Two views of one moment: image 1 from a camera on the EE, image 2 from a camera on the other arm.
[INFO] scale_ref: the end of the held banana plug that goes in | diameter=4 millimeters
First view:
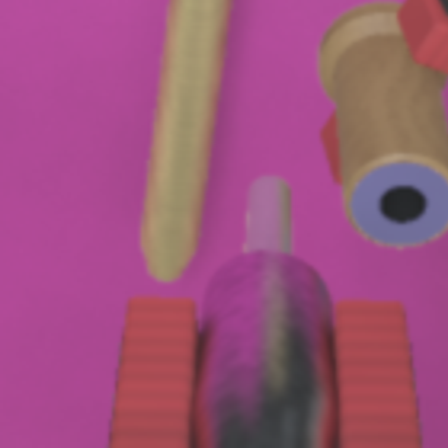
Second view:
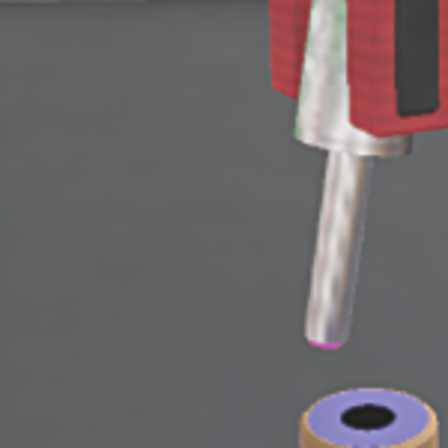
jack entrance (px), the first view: (402, 204)
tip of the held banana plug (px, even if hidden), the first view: (270, 192)
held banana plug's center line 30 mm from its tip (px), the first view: (264, 411)
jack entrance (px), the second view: (368, 417)
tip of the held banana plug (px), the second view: (324, 342)
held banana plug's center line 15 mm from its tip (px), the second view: (348, 176)
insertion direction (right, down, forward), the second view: [0.04, 0.98, 0.17]
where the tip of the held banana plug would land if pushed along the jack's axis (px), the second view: (325, 353)
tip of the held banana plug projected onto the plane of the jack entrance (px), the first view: (269, 184)
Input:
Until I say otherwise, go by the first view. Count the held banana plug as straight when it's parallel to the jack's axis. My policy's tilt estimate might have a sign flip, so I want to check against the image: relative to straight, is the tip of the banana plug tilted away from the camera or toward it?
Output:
The tip is tilted away from the camera.
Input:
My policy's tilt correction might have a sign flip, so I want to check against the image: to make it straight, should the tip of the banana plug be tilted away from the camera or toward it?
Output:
The tip should be tilted toward the camera.
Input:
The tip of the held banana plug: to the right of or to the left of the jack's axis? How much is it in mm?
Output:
left, 12 mm
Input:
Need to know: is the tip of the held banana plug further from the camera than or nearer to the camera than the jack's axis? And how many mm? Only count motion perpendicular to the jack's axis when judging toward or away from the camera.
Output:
nearer, 3 mm
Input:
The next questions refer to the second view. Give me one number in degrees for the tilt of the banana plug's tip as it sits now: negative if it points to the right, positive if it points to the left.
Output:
+10°
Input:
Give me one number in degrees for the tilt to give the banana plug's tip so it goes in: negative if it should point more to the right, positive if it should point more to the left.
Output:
-10°
